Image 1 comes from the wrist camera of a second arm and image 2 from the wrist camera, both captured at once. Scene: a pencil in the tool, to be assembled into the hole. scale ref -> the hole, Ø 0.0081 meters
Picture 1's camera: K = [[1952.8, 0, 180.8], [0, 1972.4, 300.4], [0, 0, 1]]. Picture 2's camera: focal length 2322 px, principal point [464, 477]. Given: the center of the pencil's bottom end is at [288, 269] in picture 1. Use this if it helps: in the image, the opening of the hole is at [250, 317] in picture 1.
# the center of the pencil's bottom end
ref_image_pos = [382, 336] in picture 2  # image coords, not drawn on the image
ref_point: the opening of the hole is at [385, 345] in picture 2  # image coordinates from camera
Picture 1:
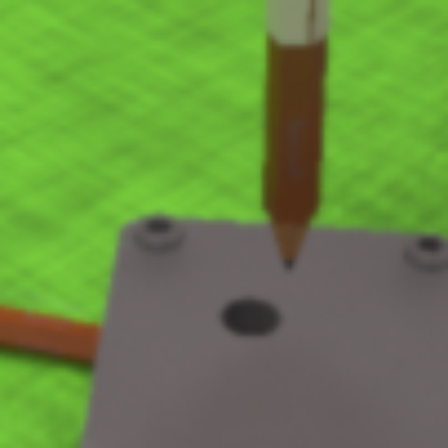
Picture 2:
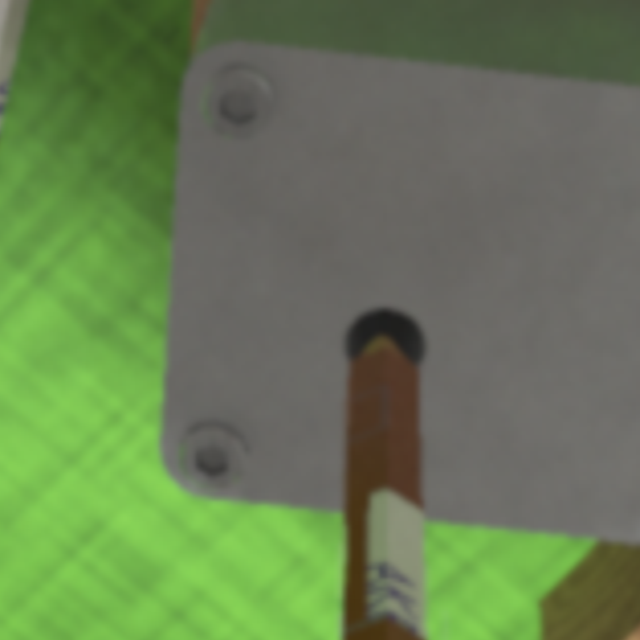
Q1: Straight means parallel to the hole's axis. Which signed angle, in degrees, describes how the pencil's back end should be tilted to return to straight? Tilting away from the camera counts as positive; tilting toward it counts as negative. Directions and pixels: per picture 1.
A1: +2.0°
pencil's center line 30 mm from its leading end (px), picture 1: [296, 68]
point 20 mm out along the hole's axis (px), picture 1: [258, 189]
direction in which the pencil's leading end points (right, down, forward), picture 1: [0.00, 0.77, 0.64]
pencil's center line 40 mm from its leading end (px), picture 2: [382, 559]
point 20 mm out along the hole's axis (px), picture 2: [378, 437]
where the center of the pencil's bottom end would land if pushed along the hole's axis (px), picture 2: [384, 303]
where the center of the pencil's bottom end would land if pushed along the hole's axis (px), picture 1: [285, 317]
